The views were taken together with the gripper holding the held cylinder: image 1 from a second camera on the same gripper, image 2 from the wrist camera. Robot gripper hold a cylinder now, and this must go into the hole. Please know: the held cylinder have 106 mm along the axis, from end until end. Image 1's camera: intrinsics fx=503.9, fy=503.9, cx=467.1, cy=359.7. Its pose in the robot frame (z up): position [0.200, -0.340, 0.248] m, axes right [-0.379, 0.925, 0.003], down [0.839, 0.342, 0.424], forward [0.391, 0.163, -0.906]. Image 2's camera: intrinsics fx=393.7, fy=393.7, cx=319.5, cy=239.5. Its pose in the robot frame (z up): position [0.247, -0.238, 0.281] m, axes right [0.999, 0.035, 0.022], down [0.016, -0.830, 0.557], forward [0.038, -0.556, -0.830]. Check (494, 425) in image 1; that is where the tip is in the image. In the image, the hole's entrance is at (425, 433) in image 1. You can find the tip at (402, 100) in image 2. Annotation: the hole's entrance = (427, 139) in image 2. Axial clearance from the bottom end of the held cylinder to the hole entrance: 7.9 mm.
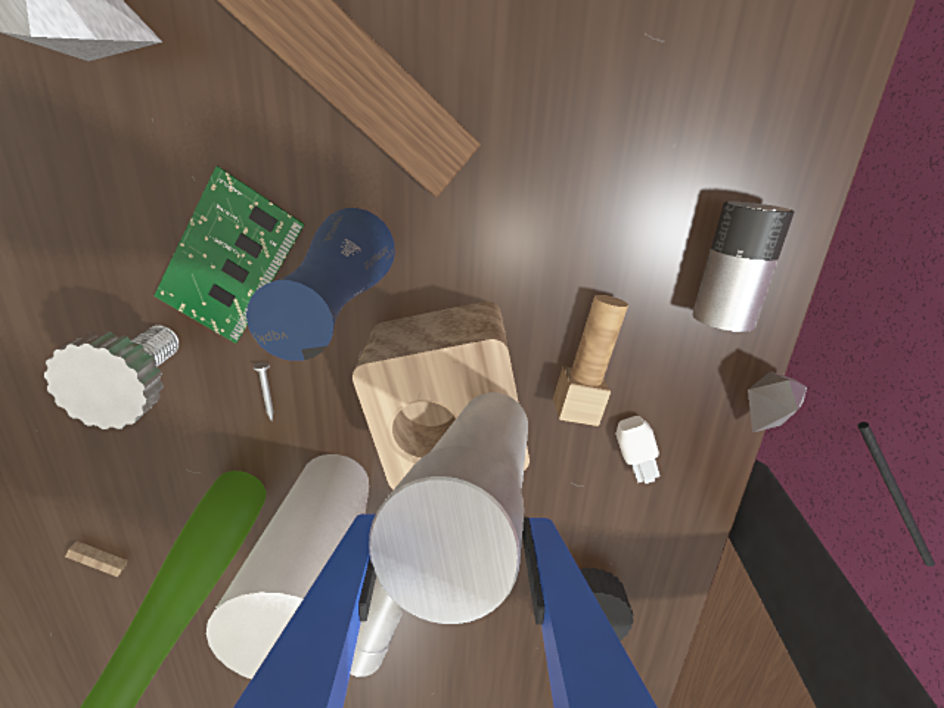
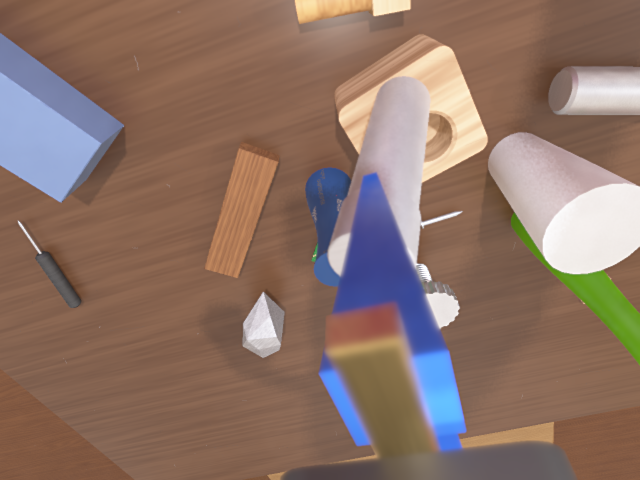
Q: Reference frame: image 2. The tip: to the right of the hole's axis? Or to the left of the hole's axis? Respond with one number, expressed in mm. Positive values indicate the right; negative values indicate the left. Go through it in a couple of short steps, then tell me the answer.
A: Tip at (402, 100), hole at (427, 139)
Gap along the axis ≈ 7.9 mm
Pushed straight in, it lands at (399, 96)
Its miss has a component of 33.8 px to the left
Scale that way ≈ 1.85 px/mm
Offset = 33.8 / 1.85 = 18.3 mm
Answer: -18.3

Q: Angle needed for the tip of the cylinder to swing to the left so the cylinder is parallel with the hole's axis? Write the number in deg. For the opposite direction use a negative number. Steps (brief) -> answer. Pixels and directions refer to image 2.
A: Tip at (402, 100)
50 mm back along its center line: (390, 160)
If it were straight, that would be at (427, 133)
The difference has a component of 31.1 px to the left
At about 2.43 px/mm, that's 31.1 / 2.43 = 12.8 mm
Its tail end leans asin(12.8 / 50) = 15° that way, so its tip points to the right
Answer: +15

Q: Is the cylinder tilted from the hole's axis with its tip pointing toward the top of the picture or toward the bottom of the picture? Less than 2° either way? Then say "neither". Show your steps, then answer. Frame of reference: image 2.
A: Tip at (402, 100)
50 mm back along its center line: (390, 160)
If it were straight, that would be at (427, 133)
The difference has a component of 29.8 px toward the bottom of the picture
At about 2.37 px/mm, that's 29.8 / 2.37 = 12.6 mm
Its tail end leans asin(12.6 / 50) = 15° that way, so its tip points toward the top of the picture
Answer: up

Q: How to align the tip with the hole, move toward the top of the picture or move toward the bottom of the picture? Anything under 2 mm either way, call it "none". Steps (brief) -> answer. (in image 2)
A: Tip at (402, 100), hole at (427, 139)
Gap along the axis ≈ 7.9 mm
Pushed straight in, it lands at (399, 96)
Its miss has a component of 44.1 px toward the top of the picture
Scale that way ≈ 1.88 px/mm
Offset = 44.1 / 1.88 = 23.5 mm
Answer: down
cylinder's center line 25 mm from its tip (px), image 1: (487, 441)
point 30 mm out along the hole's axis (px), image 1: (419, 478)
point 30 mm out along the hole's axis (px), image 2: (443, 161)
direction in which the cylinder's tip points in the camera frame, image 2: [0.24, -0.73, 0.64]
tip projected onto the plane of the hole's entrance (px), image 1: (493, 414)
